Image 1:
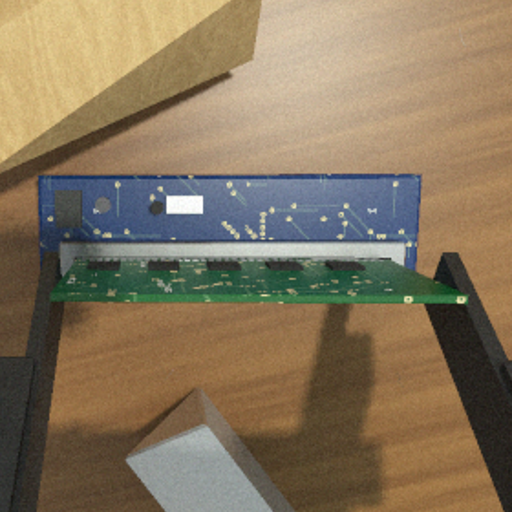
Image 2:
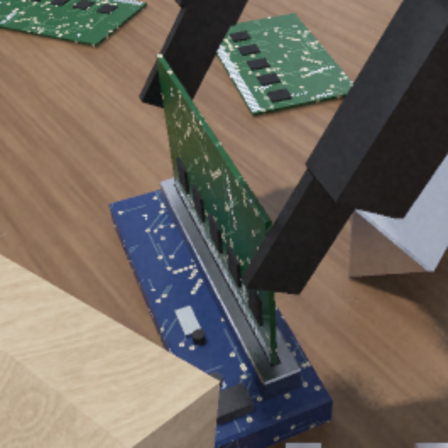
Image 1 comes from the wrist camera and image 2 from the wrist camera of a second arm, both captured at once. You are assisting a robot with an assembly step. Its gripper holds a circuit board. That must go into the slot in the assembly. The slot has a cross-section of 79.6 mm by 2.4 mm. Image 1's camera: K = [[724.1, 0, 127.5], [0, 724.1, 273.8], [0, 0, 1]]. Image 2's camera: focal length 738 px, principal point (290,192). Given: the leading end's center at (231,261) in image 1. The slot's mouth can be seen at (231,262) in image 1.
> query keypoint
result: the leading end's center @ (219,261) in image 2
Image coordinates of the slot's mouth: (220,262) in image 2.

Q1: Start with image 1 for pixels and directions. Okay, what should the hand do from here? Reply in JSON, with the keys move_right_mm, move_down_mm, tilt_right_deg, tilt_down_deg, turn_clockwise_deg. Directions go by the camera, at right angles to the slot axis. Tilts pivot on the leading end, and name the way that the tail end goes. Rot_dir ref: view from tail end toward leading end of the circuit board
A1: {"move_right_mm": -0.1, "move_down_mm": 0.2, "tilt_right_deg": 0, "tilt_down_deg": 0, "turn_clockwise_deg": 0}
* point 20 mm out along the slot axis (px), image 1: (239,275)
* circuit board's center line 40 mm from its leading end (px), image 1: (251,291)
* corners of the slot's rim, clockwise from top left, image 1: (78,257), (386,258), (385,267), (78,267)
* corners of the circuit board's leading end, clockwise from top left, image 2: (176,187), (181,186), (274,356), (268,359)
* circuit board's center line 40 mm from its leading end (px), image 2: (207,148)
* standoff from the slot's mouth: 0.2 mm
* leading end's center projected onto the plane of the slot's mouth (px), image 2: (219,262)
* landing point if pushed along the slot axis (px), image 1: (231,261)
